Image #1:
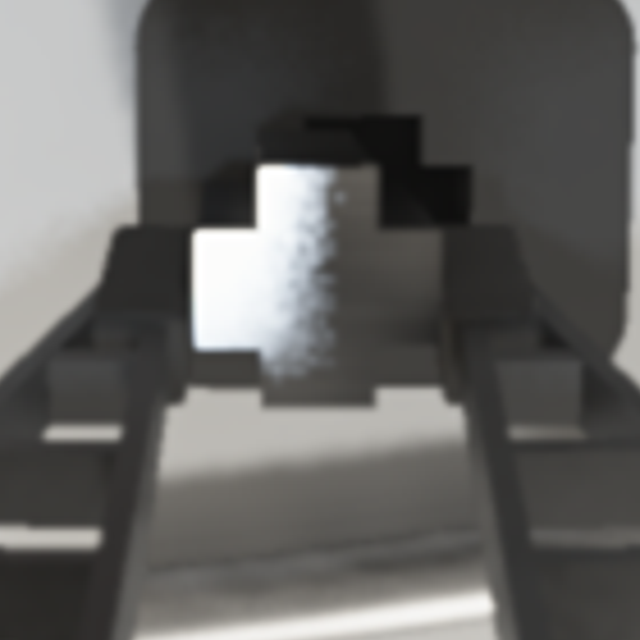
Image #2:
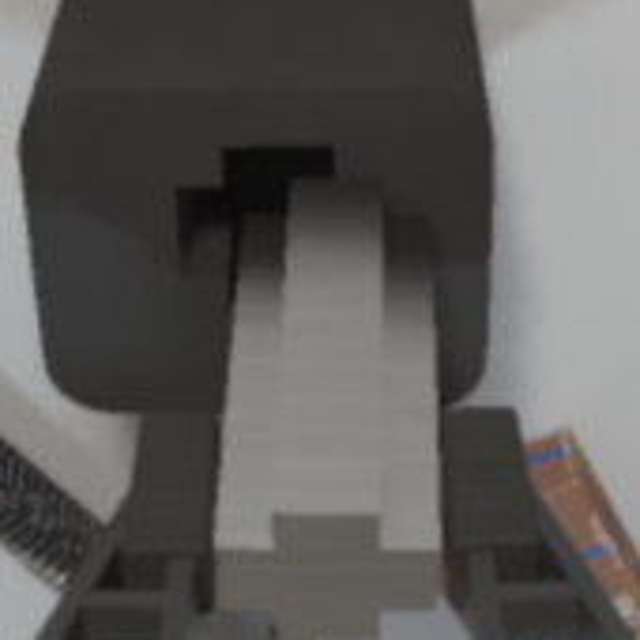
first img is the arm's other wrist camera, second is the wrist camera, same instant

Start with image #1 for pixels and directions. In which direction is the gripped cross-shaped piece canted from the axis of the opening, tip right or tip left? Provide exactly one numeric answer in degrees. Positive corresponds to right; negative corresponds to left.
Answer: -1
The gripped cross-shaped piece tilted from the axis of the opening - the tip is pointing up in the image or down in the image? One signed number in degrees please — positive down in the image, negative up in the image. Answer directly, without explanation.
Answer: 8
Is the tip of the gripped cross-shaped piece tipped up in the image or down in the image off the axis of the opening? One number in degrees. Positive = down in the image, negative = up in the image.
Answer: 8
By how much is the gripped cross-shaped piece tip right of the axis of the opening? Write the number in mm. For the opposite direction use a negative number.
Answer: -6
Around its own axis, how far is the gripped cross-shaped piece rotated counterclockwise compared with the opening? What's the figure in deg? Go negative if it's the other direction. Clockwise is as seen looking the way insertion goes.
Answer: 0
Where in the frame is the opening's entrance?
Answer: (362, 222)
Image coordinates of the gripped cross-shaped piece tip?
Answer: (301, 226)
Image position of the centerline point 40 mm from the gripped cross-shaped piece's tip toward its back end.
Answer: (317, 284)
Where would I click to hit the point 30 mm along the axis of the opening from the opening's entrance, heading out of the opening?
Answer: (376, 309)
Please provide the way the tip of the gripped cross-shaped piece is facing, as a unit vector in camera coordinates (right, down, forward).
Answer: [-0.04, 0.00, 1.00]
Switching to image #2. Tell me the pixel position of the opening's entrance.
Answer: (279, 232)
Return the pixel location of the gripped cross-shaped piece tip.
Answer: (337, 247)
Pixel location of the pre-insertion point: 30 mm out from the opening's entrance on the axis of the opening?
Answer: (271, 417)
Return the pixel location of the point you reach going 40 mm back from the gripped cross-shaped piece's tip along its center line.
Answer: (328, 555)
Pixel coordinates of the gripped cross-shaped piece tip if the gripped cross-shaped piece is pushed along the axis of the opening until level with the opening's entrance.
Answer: (337, 234)
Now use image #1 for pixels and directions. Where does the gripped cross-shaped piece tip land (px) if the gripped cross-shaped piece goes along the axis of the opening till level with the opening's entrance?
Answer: (301, 220)
